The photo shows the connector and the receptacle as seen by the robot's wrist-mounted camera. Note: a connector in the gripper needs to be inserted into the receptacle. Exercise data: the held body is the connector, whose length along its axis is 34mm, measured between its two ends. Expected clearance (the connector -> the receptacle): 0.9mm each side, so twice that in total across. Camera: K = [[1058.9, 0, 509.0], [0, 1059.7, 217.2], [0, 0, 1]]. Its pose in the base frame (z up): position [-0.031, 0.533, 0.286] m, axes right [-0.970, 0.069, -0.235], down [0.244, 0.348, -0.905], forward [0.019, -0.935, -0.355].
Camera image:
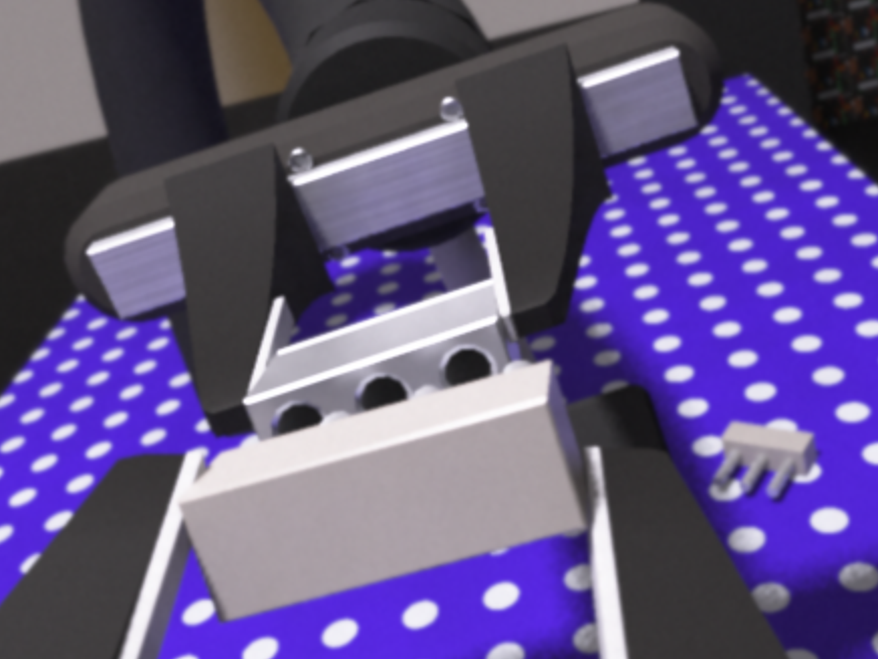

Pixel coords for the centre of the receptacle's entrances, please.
(384, 400)

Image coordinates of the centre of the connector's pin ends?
(429, 404)

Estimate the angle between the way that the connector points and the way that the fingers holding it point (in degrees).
24°

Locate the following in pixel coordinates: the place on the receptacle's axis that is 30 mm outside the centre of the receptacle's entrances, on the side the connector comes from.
(357, 493)

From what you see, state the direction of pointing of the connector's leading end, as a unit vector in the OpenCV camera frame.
[0.07, -0.13, 0.99]

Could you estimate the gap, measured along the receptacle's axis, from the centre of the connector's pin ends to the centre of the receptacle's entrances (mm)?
9.4 mm

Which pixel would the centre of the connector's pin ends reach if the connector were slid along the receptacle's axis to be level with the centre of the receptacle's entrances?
(433, 380)

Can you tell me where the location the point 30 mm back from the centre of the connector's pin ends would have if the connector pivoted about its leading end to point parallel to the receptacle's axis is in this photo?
(413, 506)

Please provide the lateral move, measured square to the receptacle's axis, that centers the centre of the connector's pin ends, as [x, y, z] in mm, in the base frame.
[7.2, 0.2, -1.0]

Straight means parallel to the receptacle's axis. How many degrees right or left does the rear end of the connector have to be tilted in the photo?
5° right.

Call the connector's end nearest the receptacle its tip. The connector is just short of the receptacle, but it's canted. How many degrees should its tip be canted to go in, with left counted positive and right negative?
+5°

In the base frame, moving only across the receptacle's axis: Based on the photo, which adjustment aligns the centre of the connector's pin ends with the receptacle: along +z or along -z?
-z

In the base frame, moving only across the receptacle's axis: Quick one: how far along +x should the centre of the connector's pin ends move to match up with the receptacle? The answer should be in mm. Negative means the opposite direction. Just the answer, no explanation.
7.2

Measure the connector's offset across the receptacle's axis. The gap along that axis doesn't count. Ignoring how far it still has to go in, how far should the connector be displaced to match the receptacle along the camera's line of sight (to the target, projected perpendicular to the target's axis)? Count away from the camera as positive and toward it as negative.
+4.2 mm

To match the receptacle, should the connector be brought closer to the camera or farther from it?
Farther

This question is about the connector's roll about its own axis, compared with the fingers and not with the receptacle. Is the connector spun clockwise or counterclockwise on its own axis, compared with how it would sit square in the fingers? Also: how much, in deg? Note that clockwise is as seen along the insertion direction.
counterclockwise, 17°

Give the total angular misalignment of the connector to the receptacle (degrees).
5°

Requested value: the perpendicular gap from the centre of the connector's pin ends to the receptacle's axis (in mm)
7.3 mm
